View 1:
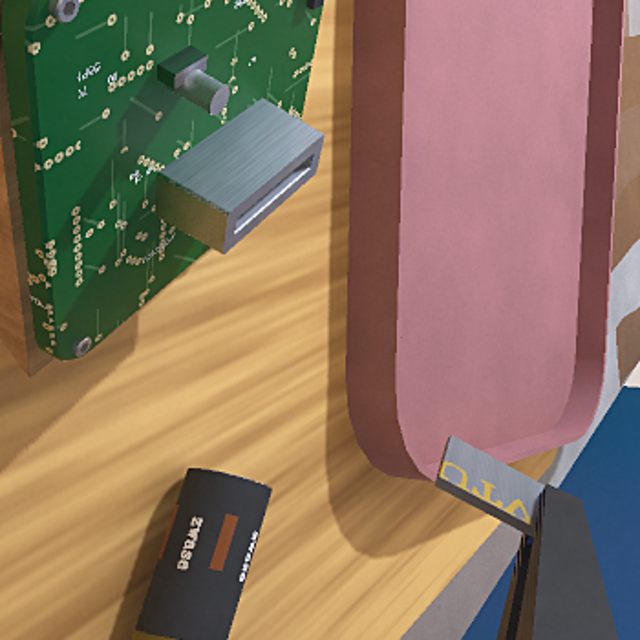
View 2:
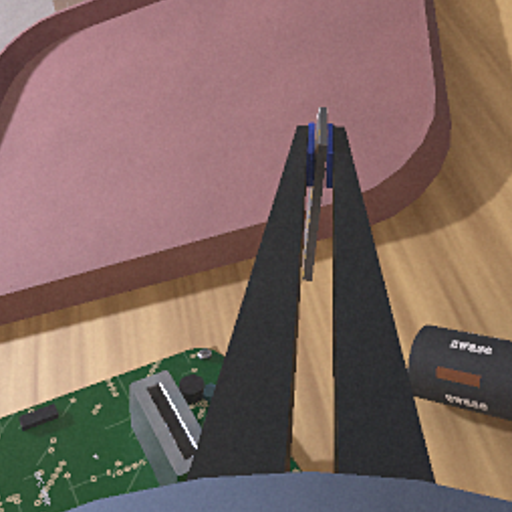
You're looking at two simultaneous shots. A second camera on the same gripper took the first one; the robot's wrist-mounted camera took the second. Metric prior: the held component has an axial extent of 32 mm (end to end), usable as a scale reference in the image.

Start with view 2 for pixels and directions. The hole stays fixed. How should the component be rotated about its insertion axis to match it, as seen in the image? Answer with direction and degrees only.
counterclockwise 33 degrees
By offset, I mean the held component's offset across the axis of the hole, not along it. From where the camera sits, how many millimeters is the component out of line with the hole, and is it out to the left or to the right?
30.7 mm, to the right
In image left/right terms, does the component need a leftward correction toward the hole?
Yes
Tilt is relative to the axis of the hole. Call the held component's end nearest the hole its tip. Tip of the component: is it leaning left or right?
Left.
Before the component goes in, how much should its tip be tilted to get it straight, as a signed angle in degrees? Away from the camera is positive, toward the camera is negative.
+7°
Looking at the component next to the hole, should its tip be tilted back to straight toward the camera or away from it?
Its tip should be tilted back away from the camera.
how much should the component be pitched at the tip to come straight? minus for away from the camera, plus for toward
-7°
